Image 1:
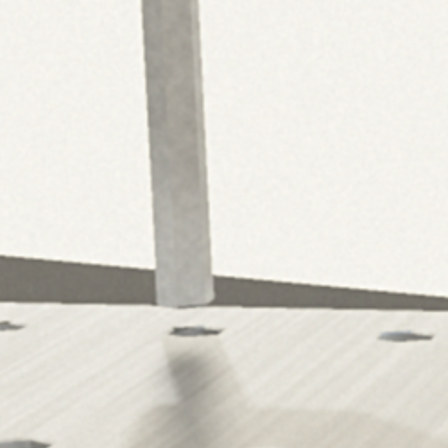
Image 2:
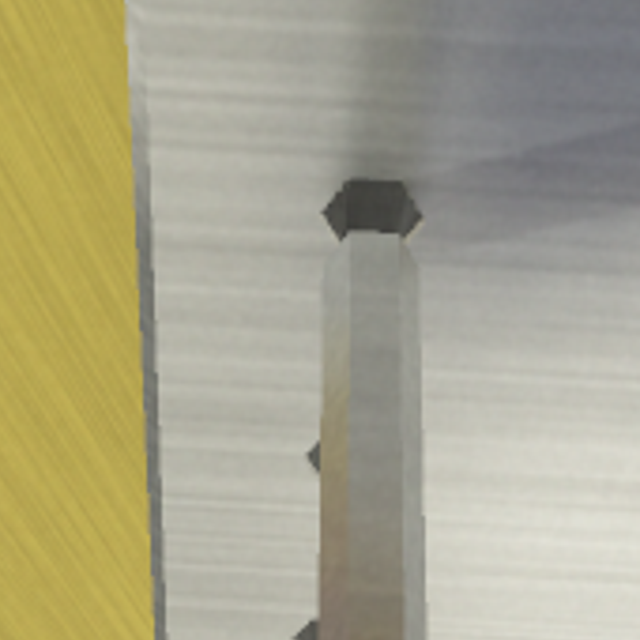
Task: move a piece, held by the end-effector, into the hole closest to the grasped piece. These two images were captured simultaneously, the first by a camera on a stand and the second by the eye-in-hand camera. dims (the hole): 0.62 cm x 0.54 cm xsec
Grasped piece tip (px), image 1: (185, 304)
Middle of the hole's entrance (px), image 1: (194, 331)
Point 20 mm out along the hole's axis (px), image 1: (190, 137)
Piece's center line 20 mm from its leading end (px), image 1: (175, 110)
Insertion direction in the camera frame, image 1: [0.06, 0.97, 0.22]
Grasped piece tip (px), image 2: (371, 261)
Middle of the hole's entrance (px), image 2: (372, 219)
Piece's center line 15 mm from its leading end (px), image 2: (371, 445)
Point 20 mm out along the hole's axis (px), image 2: (363, 459)
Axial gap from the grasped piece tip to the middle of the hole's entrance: 2.8 mm
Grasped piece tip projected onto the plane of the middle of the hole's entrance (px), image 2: (372, 230)
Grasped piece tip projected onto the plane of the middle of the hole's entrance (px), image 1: (186, 331)

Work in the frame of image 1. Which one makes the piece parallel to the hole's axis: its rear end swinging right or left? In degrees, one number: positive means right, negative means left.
2

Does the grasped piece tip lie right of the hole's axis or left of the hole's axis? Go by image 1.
Left

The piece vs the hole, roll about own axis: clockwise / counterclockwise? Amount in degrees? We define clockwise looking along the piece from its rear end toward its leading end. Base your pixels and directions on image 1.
0°

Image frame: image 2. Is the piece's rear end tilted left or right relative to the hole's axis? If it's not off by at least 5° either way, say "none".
none

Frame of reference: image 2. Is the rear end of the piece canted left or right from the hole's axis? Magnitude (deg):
Right, 2°

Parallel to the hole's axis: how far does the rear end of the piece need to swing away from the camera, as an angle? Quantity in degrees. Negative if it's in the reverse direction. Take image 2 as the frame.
-1

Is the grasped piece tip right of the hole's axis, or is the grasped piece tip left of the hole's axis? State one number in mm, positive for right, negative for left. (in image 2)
0.0
